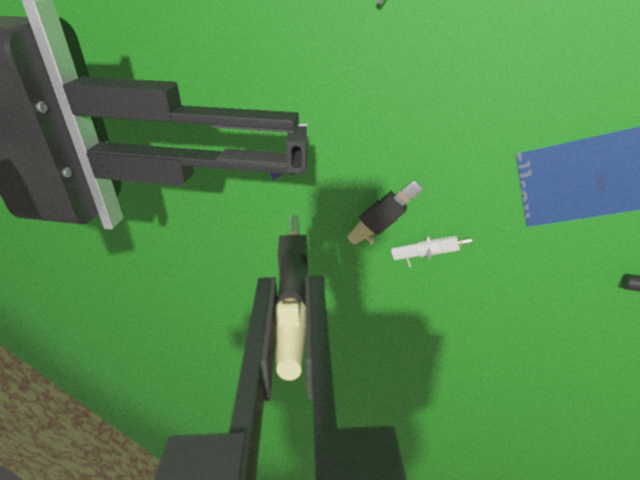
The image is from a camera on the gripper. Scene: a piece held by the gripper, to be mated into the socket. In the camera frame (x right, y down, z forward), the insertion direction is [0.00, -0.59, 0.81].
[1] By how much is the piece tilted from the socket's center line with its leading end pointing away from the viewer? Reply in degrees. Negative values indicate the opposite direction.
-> -2
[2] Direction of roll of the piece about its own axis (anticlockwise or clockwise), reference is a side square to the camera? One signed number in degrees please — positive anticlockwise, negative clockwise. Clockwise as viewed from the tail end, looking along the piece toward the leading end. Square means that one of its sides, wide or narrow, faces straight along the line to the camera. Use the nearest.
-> 5
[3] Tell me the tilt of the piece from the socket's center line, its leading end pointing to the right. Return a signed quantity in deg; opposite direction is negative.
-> -1
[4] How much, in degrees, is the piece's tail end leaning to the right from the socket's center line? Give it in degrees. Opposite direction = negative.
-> 1
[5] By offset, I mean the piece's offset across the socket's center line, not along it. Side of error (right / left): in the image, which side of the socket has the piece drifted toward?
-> Right
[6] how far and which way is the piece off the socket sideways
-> 2.4 mm right
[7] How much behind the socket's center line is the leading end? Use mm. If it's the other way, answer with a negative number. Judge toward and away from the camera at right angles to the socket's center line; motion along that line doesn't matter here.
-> 12.3
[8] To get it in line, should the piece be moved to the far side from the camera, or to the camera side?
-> To the camera side, 12.3 mm.
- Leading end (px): (295, 223)
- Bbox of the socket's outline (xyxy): [291, 146, 301, 169]
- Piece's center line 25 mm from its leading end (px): (293, 262)
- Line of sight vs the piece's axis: 35°
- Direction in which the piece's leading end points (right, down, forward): [-0.02, -0.62, 0.79]
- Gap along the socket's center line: 36.1 mm
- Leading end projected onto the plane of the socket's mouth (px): (299, 182)
